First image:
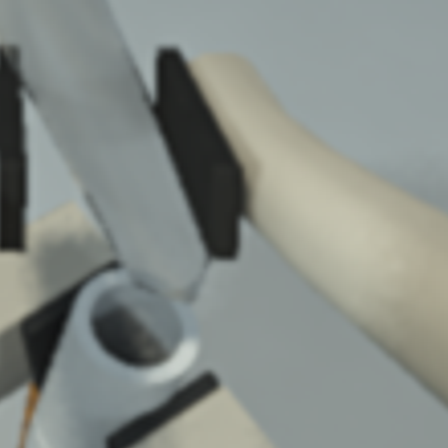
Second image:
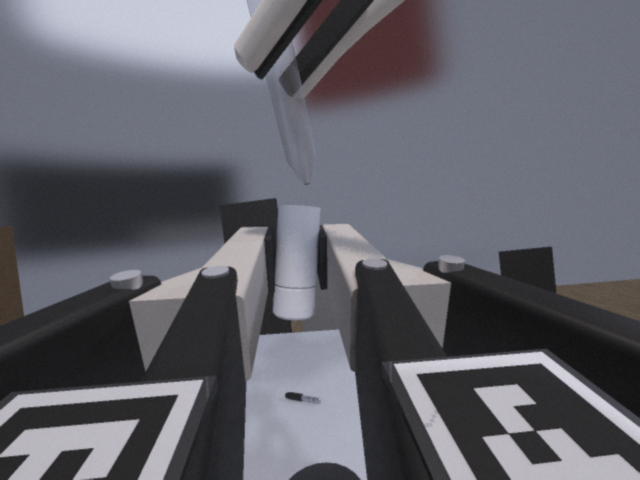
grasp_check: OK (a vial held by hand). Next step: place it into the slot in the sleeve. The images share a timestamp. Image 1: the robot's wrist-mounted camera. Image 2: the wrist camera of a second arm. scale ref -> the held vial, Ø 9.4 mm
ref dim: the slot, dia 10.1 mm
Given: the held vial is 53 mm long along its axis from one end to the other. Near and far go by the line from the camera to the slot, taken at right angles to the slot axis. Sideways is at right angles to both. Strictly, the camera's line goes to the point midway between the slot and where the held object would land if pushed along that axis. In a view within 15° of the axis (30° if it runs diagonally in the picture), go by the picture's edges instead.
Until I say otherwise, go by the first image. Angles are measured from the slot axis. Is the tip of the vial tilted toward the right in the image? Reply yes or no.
yes

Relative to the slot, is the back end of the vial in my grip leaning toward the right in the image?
No

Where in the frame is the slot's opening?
(136, 324)

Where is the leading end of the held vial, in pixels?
(187, 294)

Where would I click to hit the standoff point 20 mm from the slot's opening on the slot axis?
(181, 226)

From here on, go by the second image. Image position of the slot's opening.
(299, 207)

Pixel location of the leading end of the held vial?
(307, 184)

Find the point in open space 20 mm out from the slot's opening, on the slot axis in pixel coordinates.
(302, 144)

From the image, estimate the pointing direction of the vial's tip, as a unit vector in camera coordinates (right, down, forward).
[0.20, 0.88, 0.43]

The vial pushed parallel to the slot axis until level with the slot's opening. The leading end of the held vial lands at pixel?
(306, 208)

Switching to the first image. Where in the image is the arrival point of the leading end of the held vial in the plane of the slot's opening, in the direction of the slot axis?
(169, 330)
